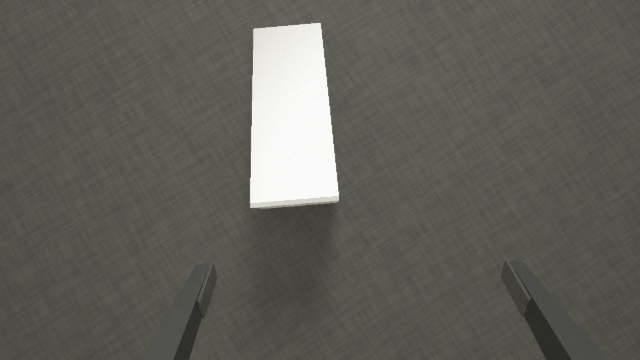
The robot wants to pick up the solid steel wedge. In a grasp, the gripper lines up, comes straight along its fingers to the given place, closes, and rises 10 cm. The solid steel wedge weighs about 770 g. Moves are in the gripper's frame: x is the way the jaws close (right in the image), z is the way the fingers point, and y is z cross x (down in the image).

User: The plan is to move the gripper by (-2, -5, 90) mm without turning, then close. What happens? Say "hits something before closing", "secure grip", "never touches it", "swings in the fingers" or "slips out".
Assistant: secure grip

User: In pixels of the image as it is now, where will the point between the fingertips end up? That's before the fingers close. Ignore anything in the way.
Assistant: (341, 137)

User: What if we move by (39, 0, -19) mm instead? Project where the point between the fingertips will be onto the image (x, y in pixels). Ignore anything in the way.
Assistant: (507, 316)

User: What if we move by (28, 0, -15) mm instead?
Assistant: (462, 304)

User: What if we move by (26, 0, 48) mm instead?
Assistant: (411, 188)

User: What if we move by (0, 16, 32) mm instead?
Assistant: (350, 243)

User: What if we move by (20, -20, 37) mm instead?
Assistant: (405, 157)

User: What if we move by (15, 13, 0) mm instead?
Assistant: (401, 298)

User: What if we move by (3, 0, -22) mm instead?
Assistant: (376, 327)
